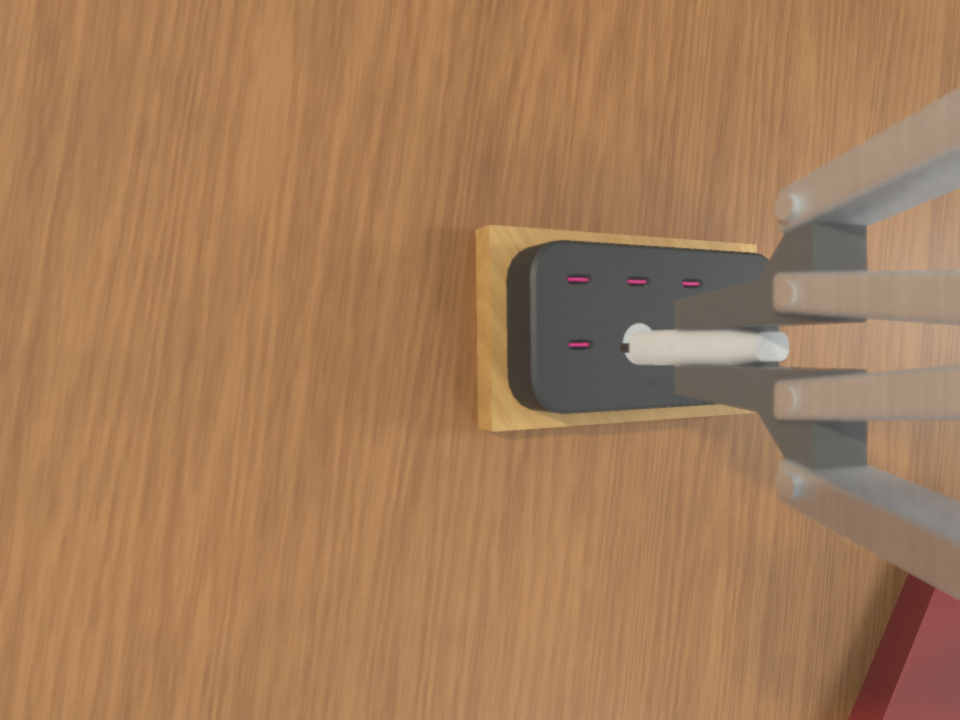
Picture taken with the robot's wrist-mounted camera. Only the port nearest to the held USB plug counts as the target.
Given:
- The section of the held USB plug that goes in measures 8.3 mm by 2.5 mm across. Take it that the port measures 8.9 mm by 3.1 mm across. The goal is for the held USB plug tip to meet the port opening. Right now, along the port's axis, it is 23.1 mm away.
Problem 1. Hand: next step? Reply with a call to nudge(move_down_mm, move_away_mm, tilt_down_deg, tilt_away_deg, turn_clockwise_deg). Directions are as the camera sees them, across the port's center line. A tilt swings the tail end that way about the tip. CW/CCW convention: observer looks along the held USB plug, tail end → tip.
nudge(-1.1, -0.1, 0, 2, 0)
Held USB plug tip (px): (632, 347)
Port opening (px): (580, 344)
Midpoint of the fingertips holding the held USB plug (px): (697, 347)
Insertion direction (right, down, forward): [-0.45, -0.01, 0.89]
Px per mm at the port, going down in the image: 3.5
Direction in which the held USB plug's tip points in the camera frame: [-0.41, -0.01, 0.91]
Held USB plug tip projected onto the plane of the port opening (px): (580, 348)
